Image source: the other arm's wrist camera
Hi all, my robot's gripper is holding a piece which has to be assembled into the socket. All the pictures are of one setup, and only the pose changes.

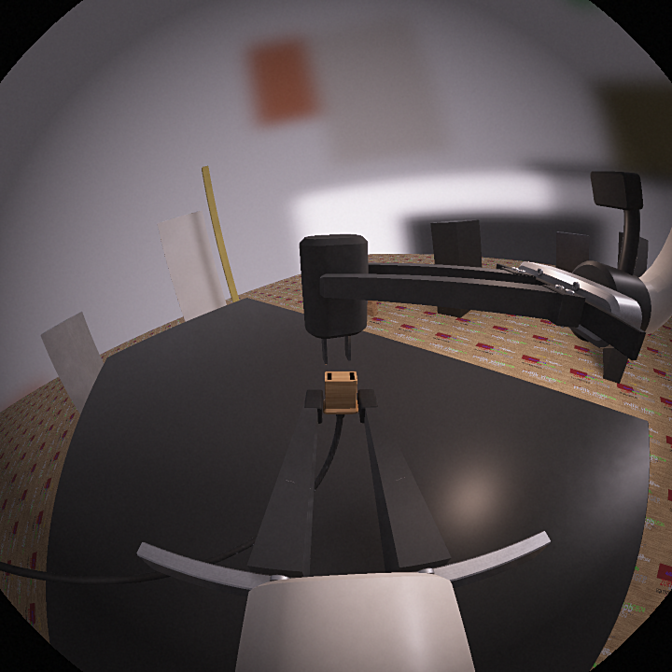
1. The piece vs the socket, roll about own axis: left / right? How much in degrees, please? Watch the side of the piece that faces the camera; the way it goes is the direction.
right, 12.8 deg
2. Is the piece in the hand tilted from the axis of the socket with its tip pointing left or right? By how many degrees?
right, 1.3 deg
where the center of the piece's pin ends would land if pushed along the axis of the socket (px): (336, 376)
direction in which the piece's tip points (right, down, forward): [0.02, 0.89, 0.46]
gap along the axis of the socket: 10.6 mm

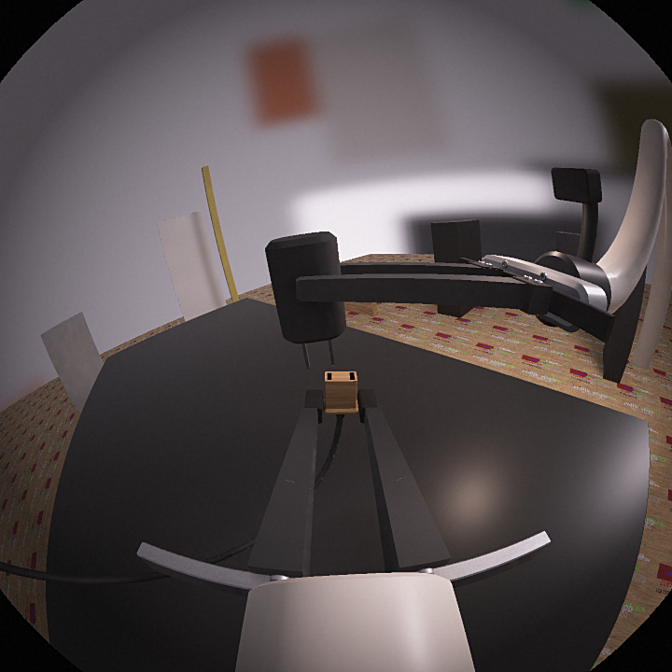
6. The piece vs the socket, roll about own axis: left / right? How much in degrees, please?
right, 4.5 deg
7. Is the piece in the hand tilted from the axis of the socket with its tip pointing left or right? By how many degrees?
right, 6.5 deg
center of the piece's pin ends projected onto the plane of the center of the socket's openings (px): (321, 383)
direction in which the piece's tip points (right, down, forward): [0.11, 0.88, 0.47]
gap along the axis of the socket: 11.6 mm

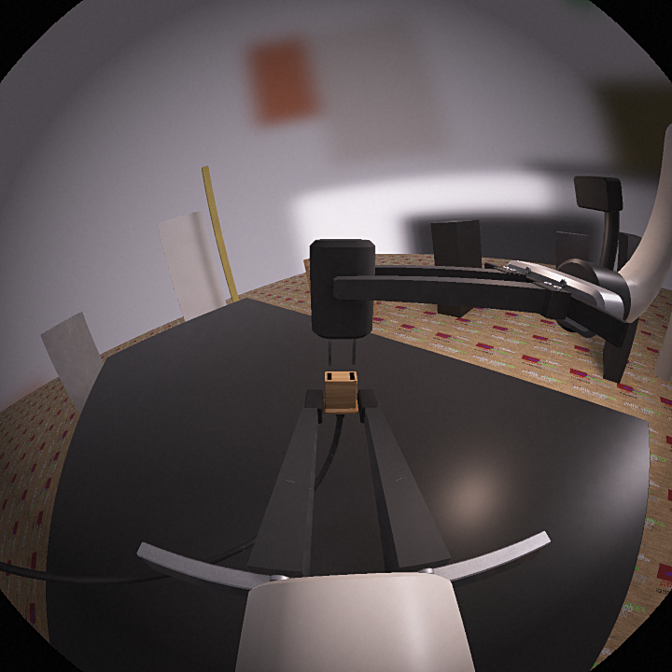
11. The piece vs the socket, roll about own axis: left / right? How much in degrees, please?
0.0 deg
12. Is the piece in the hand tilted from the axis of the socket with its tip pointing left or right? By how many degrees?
0.0 deg
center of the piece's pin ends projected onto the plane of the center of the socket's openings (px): (341, 376)
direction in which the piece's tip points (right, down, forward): [0.00, 0.91, 0.41]
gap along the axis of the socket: 8.7 mm

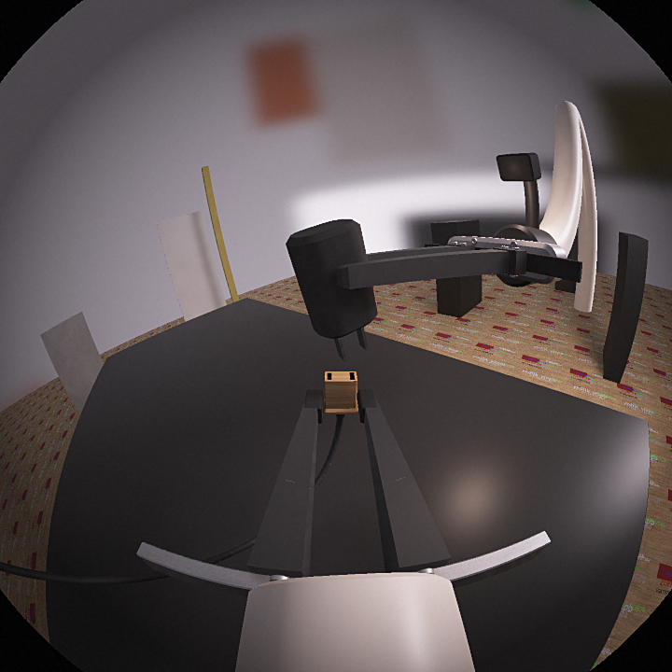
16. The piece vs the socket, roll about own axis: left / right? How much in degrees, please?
right, 24.7 deg
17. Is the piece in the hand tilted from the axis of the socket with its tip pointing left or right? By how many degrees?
right, 12.9 deg
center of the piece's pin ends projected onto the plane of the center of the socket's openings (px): (352, 381)
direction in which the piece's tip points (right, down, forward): [0.23, 0.81, 0.54]
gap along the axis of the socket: 17.3 mm

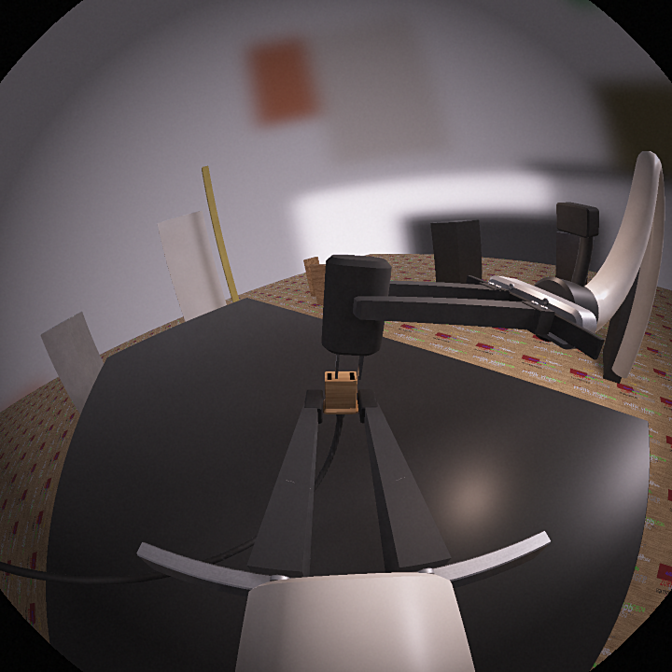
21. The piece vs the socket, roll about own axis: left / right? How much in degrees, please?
left, 0.7 deg
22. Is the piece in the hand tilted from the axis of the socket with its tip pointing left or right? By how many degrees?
left, 3.8 deg
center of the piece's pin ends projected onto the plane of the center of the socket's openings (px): (347, 377)
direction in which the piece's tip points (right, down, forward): [-0.07, 0.91, 0.41]
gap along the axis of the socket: 0.6 mm

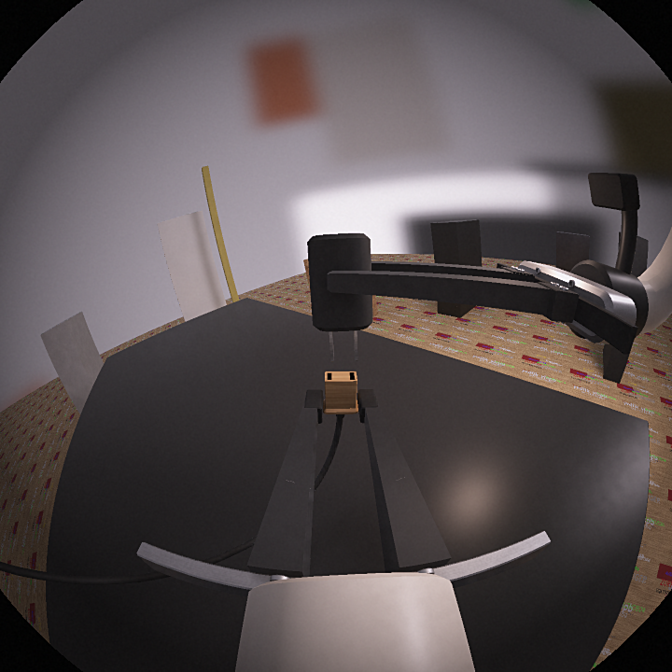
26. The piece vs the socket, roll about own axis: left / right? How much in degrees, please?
left, 2.1 deg
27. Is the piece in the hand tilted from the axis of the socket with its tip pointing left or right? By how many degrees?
right, 3.1 deg
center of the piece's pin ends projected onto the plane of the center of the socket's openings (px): (344, 377)
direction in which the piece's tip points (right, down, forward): [0.05, 0.96, 0.29]
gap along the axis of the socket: 11.1 mm

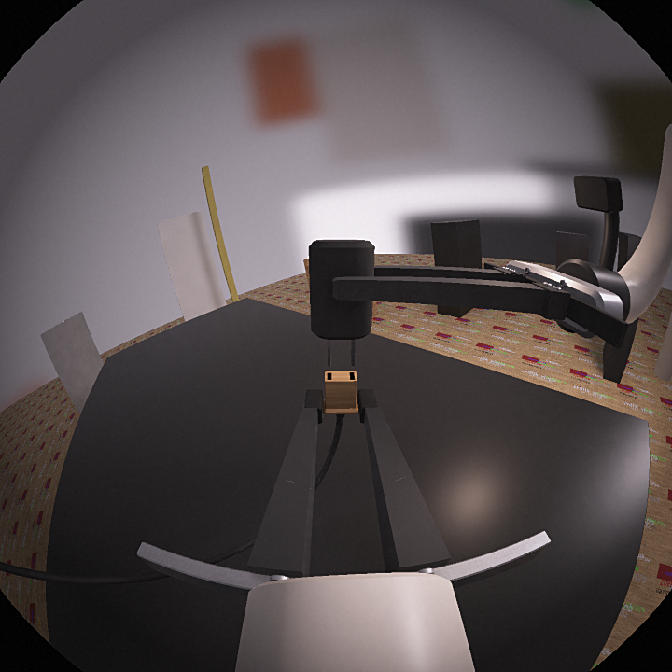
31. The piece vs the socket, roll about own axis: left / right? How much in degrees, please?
0.0 deg
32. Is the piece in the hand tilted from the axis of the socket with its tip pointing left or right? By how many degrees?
0.0 deg
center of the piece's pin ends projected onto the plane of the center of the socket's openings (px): (340, 376)
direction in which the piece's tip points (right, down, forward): [0.00, 0.91, 0.41]
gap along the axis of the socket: 8.3 mm

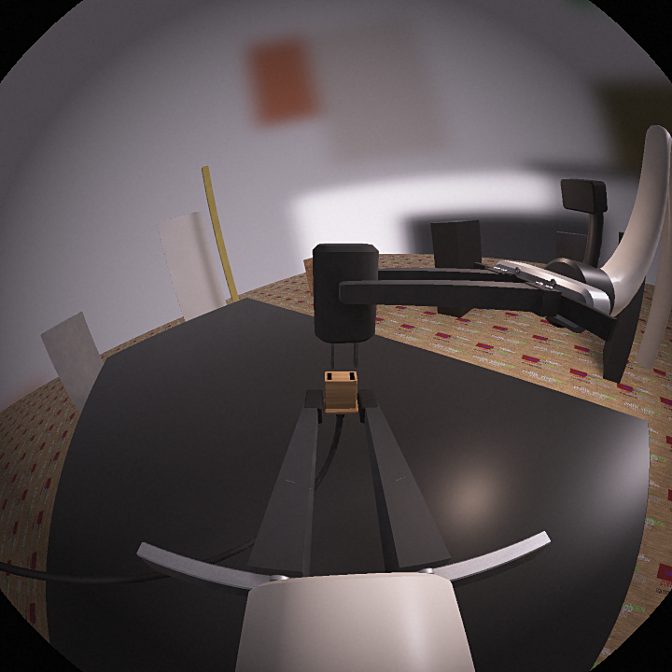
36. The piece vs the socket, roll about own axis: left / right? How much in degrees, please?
right, 4.9 deg
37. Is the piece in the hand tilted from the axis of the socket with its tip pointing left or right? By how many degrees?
0.0 deg
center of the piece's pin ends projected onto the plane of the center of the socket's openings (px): (343, 376)
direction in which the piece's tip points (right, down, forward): [0.00, 0.91, 0.41]
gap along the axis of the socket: 6.5 mm
